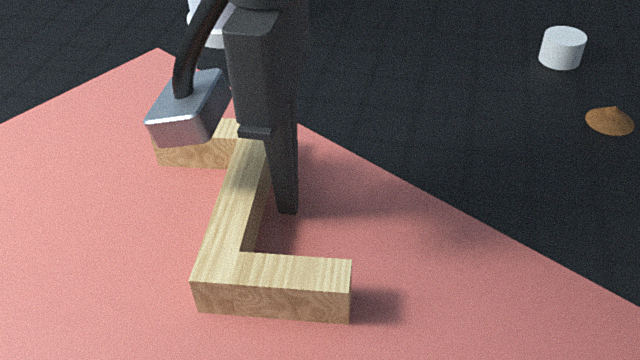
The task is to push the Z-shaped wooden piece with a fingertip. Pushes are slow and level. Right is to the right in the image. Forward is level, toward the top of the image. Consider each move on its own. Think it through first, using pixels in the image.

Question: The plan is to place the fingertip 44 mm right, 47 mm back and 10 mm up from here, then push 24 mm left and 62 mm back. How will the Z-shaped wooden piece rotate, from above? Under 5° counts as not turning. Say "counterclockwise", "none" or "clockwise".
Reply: Center of mass: (241, 206)
Path: (348, 248) to (312, 326)
Looking along the push, its line passes 88 mm left of the center of mass.
Pushing on the left turns it clockwise.
Answer: clockwise

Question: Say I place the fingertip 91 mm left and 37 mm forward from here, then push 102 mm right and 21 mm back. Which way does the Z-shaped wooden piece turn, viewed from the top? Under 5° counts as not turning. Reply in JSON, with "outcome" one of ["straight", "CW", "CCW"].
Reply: Center of mass: (241, 206)
Path: (179, 181) to (303, 196)
Looking along the push, its line passes 30 mm left of the center of mass.
Pushing on the left turns it clockwise.
Answer: {"outcome": "CW"}

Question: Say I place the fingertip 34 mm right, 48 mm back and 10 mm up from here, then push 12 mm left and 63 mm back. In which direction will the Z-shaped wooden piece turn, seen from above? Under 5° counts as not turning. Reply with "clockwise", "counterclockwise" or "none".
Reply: Center of mass: (241, 206)
Path: (334, 249) to (316, 329)
Looking along the push, its line passes 75 mm left of the center of mass.
Pushing on the left turns it clockwise.
Answer: clockwise

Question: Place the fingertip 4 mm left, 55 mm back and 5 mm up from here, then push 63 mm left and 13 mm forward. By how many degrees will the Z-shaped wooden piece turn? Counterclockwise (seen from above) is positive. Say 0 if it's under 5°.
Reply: Center of mass: (241, 206)
Path: (278, 263) to (190, 250)
Looking along the push, its line passes 42 mm left of the center of mass.
Pushing on the left turns it clockwise.
Answer: -24

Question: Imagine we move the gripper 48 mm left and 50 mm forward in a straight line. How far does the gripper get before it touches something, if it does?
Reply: Path of the gripper's tip: (288, 211) to (233, 169)
Height above the table: 5 mm to 5 mm
After 16 mm, a finger hits the Z-shaped wooden piece at (259, 177).
Answer: About 16 mm
